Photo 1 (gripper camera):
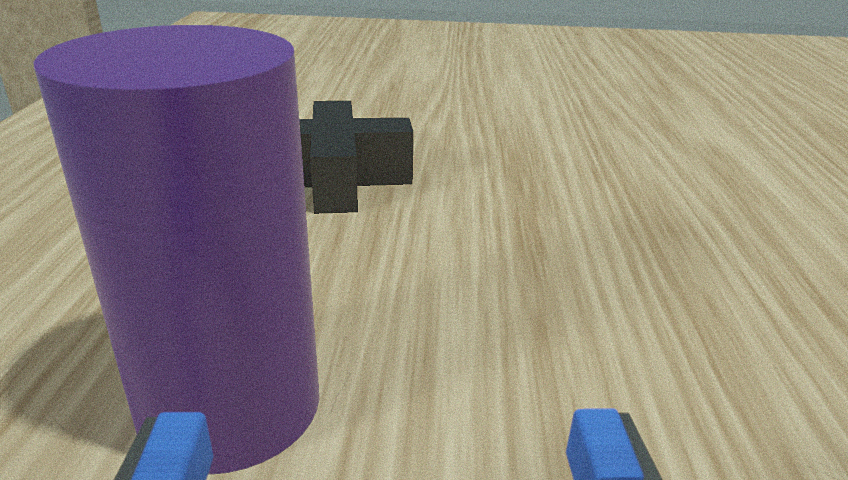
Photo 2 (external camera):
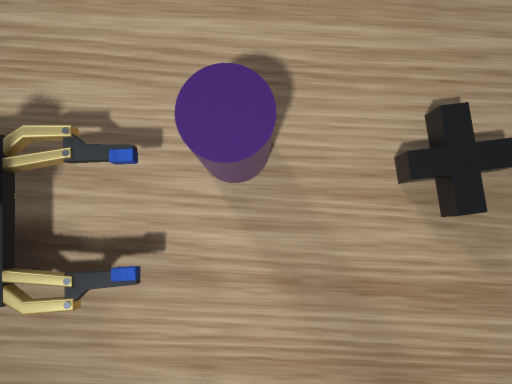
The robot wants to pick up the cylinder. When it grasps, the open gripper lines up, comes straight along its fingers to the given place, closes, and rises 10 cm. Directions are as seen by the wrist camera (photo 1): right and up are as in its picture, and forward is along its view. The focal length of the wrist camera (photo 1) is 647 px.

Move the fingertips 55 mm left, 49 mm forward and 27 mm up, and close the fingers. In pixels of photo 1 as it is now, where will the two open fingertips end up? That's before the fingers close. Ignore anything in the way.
(64, 279) and (326, 279)

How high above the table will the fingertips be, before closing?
52 mm

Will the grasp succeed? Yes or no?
Yes
